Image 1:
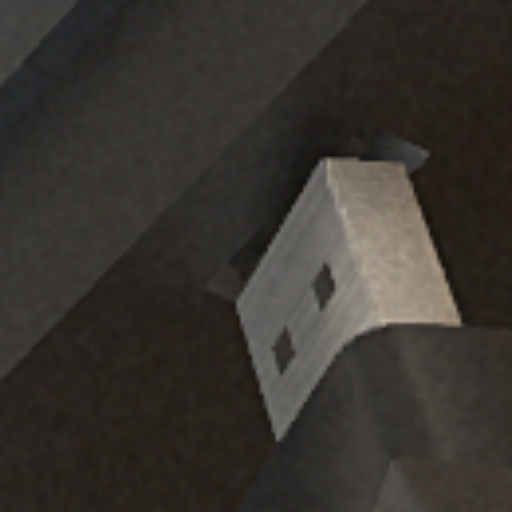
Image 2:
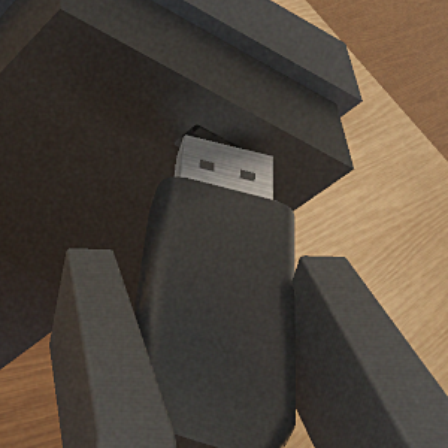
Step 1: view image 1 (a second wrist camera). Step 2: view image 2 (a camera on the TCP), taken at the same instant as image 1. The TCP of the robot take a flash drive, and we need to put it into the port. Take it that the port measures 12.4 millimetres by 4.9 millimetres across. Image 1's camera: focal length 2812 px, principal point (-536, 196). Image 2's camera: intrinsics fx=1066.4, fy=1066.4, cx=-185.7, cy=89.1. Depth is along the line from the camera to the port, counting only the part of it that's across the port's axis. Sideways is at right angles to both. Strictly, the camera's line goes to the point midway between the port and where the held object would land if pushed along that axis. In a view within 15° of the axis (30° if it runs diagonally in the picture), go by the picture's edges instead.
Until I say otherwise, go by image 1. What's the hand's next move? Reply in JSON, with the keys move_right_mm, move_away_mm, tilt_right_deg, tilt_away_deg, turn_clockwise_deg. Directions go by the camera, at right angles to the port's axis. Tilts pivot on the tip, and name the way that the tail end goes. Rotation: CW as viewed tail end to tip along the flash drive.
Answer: {"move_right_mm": 0.3, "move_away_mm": 0.6, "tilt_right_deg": 10, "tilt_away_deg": -4, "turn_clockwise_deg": 26}
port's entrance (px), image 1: (315, 221)
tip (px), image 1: (316, 233)
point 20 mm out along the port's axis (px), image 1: (487, 499)
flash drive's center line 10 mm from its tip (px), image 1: (368, 390)
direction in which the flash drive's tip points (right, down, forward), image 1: [-0.06, -0.76, 0.64]
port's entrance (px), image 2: (219, 152)
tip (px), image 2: (224, 156)
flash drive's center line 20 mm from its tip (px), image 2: (216, 255)
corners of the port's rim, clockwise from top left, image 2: (172, 143), (196, 123), (267, 161), (242, 180)
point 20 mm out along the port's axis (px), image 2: (236, 265)
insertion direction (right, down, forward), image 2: [0.17, -0.67, 0.72]
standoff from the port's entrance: 1.3 mm
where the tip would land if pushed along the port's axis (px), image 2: (223, 149)
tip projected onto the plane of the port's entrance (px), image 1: (306, 216)
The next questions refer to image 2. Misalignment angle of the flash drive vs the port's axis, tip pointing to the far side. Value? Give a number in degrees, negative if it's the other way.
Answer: 8
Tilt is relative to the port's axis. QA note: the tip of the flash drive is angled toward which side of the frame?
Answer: Right
